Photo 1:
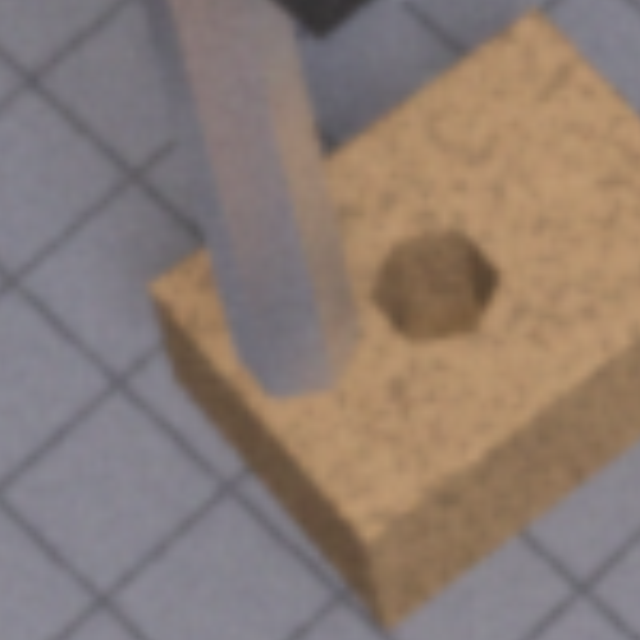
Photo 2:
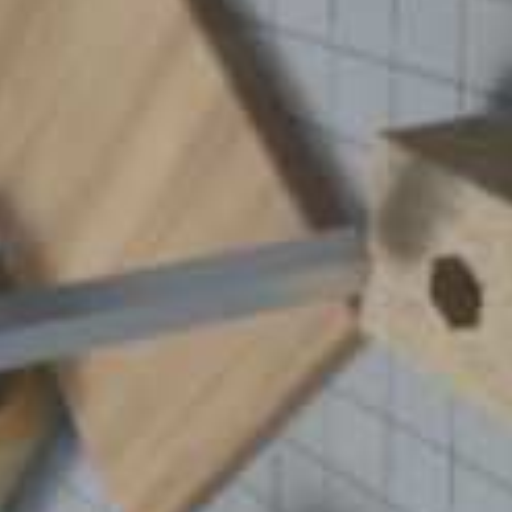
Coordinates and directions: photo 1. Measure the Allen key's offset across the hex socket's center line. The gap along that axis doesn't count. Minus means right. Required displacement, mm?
-8.6 mm
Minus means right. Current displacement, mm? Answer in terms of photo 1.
8.6 mm
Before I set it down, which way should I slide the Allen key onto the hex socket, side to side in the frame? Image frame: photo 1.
Right
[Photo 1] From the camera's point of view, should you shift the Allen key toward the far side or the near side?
The far side
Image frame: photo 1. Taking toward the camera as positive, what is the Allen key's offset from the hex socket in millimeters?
4.2 mm
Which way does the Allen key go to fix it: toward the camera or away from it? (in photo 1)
Away from the camera, 4.2 mm.
